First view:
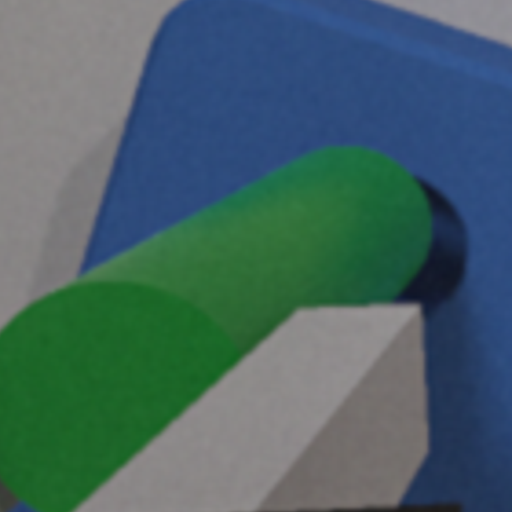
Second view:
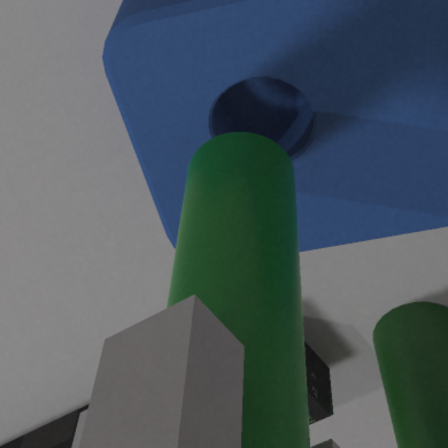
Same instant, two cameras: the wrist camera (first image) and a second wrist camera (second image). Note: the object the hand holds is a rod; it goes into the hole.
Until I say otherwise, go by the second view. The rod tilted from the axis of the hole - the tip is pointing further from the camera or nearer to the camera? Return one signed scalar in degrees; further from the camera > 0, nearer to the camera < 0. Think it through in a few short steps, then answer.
Tip at (241, 176)
30 mm back along its center line: (234, 317)
If it were straight, that would be at (234, 317)
The difference has a component of 0.0 px further from the camera
At about 5.47 px/mm, that's 0.0 / 5.47 = 0.0 mm
Its back end leans asin(0.0 / 30) = 0° that way
Answer: 0

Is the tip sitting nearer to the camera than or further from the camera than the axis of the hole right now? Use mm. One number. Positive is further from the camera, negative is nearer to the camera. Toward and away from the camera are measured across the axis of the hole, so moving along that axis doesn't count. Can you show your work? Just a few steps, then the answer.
The second view: tip at (241, 176), hole at (262, 123)
The first view: tip at (347, 226), hole at (385, 250)
Let g be the gap along the axis, d the offset away from the second view's camera, and s the offset to the right in the second view
s ≈ -3.5 mm
In the second view it looks 8.9 mm out along the axis: 0.55 g + 0.83 d + 0.02 s = 8.9
In the first view it looks -4.8 mm across the axis (down is positive): -0.98 d + 0.2 s = -4.8
Solving: g = 10.0 mm, d = 4.2 mm
Answer: +4.2

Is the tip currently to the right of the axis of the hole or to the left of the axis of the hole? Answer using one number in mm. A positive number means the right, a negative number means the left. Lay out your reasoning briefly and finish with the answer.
Tip at (241, 176), hole at (262, 123)
Gap along the axis ≈ 9.9 mm
Pushed straight in, it lands at (242, 142)
Its miss has a component of 19.4 px to the left
Scale that way ≈ 5.57 px/mm
Offset = 19.4 / 5.57 = 3.5 mm
Answer: -3.5
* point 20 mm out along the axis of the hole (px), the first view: (336, 297)
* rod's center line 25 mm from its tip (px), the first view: (269, 287)
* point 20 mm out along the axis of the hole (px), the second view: (262, 195)
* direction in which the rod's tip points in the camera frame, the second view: [0.02, -0.44, 0.90]
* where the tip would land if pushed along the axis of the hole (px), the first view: (371, 207)

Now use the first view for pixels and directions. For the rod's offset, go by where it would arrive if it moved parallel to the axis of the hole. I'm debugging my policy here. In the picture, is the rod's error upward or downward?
Upward

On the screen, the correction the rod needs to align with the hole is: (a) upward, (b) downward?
(b) downward
